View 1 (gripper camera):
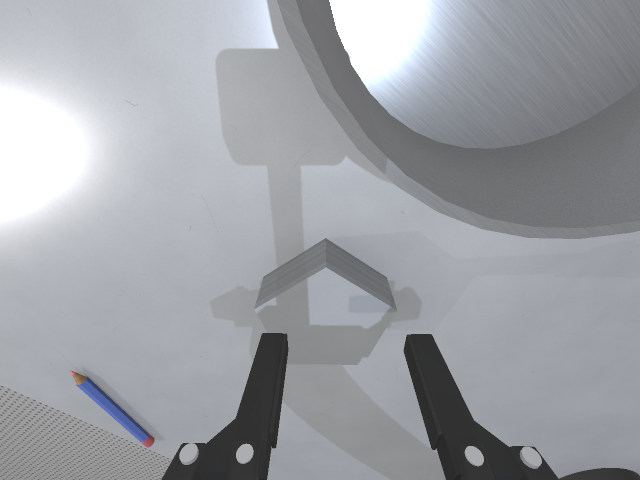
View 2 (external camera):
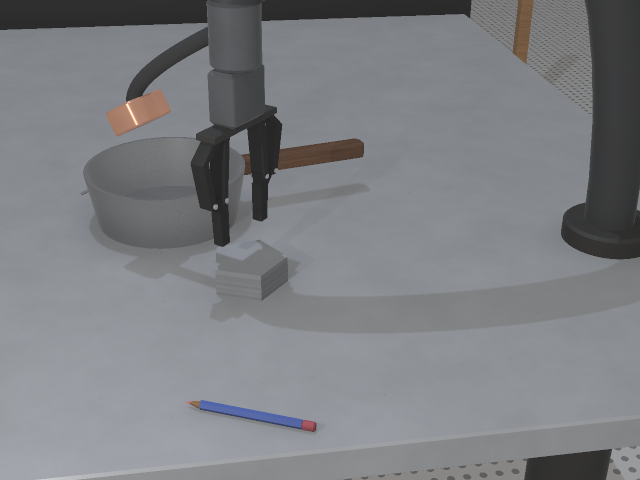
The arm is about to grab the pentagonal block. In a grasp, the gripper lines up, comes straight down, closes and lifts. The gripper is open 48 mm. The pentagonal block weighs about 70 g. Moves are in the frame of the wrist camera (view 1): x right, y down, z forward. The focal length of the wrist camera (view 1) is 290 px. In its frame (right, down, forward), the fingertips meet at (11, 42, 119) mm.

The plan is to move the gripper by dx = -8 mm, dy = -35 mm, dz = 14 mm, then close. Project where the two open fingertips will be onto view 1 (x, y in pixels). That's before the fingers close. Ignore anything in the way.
(273, 255) and (377, 256)

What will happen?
It slips out as the fingers close.
